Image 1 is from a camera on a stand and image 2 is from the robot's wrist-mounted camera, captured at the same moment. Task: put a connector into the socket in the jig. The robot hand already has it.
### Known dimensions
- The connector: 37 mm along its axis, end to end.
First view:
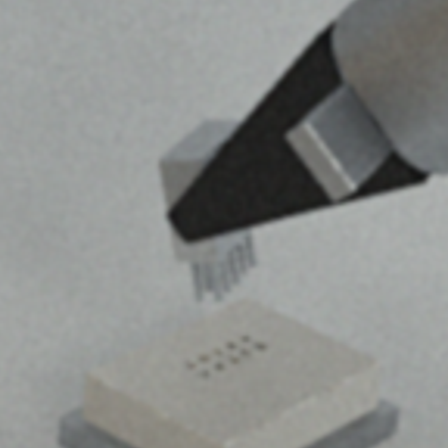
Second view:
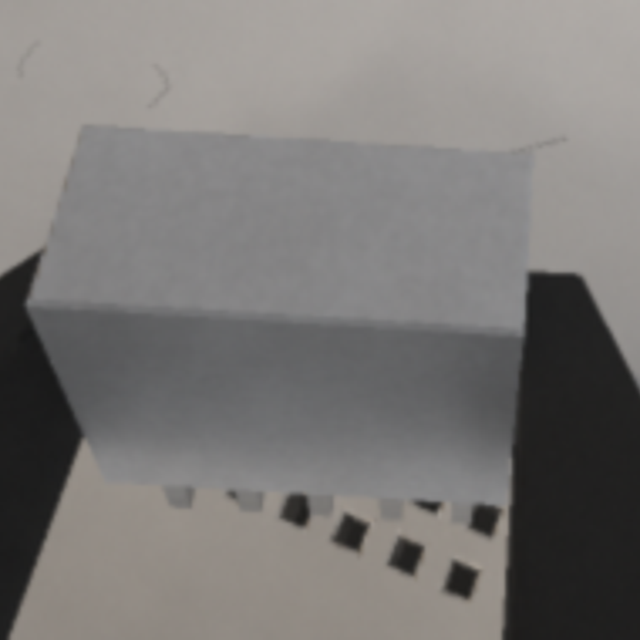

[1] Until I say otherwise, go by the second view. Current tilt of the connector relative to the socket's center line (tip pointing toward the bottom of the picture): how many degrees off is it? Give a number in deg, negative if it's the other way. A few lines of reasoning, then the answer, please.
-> Tip at (327, 469)
30 mm back along its center line: (301, 281)
If it were straight, that would be at (278, 415)
The difference has a component of 137.8 px toward the top of the picture
At about 18.26 px/mm, that's 137.8 / 18.26 = 7.5 mm
Its rear end leans asin(7.5 / 30) = 14° that way, so its tip points toward the bottom of the picture
=> 14
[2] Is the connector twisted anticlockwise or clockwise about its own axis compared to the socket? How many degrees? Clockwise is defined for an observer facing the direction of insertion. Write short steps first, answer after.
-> Across its tip, its midline runs from (180, 460) to (474, 477)
Matched to the socket, that would run from (196, 415) to (463, 525)
So it's rolled about 18° anticlockwise
=> 18° anticlockwise
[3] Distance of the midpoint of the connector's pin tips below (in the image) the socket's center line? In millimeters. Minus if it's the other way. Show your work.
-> Tip at (327, 469), socket at (363, 501)
Gap along the axis ≈ 20.4 mm
Pushed straight in, it lands at (349, 493)
Its miss has a component of 8.4 px toward the top of the picture
Scale that way ≈ 12.72 px/mm
Offset = 8.4 / 12.72 = 0.7 mm
=> -0.7
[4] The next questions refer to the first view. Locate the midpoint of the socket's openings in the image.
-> (225, 355)
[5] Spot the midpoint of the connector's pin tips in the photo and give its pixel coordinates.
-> (227, 283)
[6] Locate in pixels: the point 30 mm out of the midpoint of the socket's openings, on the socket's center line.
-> (234, 245)
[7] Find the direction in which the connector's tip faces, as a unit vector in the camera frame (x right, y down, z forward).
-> [0.14, 0.94, 0.32]
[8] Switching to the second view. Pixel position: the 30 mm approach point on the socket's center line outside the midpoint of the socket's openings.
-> (332, 465)
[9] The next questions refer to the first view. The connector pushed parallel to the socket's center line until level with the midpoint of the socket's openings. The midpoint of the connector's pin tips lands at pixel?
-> (220, 357)
